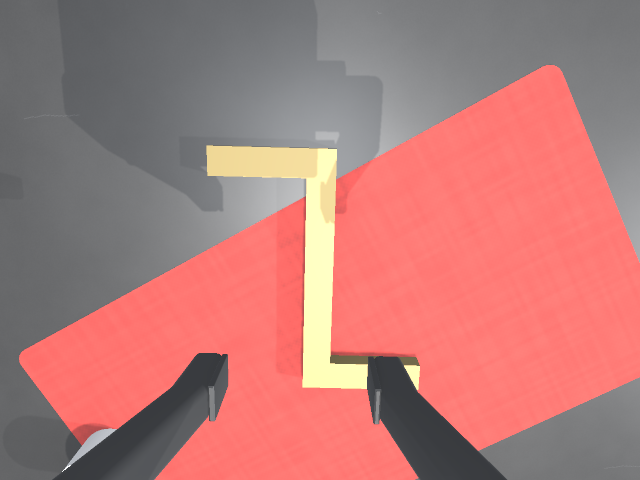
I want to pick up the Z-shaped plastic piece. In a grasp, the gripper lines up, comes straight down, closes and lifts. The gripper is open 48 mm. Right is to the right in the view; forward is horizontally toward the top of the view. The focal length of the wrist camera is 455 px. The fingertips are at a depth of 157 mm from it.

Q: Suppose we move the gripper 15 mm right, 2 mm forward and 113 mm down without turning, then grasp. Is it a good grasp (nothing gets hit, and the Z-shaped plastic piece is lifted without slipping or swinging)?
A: Yes.
